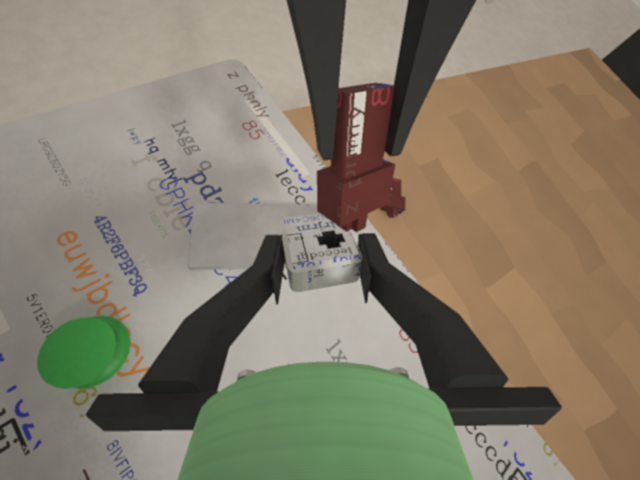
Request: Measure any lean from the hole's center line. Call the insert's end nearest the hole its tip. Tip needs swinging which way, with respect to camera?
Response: Away from the camera.
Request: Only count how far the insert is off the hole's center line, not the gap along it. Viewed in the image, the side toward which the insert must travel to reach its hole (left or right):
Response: Left
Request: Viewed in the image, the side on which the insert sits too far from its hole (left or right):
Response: Right
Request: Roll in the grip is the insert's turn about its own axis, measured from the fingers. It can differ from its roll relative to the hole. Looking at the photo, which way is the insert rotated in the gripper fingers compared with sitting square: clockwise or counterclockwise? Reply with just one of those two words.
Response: counterclockwise
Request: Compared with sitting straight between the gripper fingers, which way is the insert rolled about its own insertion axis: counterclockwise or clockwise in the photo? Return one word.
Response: counterclockwise
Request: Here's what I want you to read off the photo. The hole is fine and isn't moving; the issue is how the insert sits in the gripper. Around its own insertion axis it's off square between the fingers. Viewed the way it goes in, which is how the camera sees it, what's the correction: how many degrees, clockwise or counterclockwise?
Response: 25 degrees clockwise
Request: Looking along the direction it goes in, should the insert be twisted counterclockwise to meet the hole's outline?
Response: No.
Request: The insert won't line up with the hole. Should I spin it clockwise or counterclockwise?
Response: Spin it 26° clockwise.
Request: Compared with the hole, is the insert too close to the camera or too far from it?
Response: Too close
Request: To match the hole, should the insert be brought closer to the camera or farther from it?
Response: Farther
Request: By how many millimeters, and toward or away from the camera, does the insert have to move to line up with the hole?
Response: 6 mm away from the camera.
